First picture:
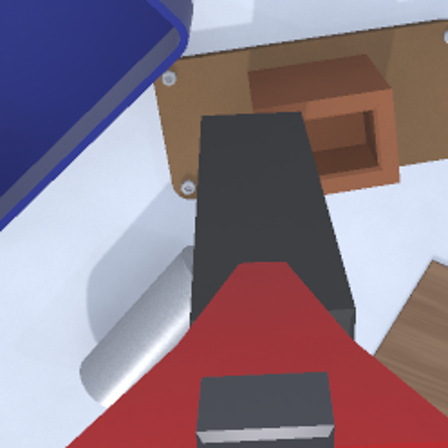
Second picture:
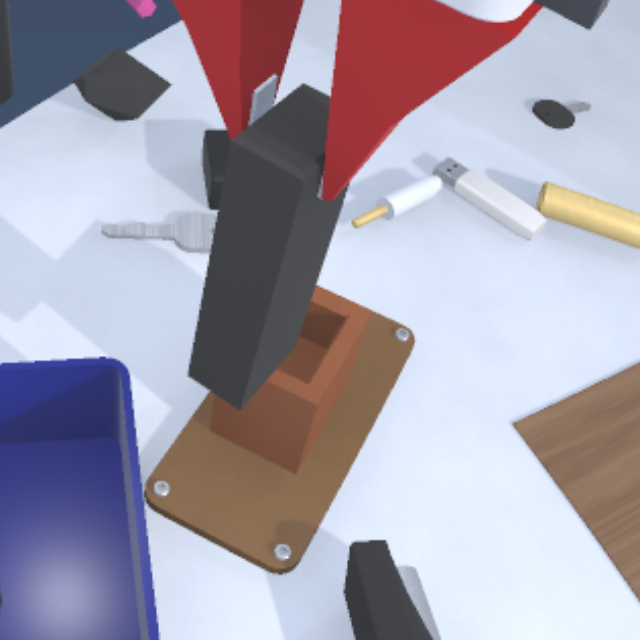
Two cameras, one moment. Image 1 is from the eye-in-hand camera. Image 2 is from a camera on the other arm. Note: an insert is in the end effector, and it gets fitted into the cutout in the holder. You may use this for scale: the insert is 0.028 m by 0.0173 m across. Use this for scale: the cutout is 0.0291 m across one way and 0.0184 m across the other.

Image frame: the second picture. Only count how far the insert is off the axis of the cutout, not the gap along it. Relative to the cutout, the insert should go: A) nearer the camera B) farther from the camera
B
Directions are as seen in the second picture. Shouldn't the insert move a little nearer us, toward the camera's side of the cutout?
No
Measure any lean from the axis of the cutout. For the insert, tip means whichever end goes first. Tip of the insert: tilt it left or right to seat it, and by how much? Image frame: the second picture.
Right by 3°
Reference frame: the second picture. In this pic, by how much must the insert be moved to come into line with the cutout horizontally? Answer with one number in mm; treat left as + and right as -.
-14 mm
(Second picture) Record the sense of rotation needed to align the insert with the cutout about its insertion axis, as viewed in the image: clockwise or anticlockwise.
anticlockwise
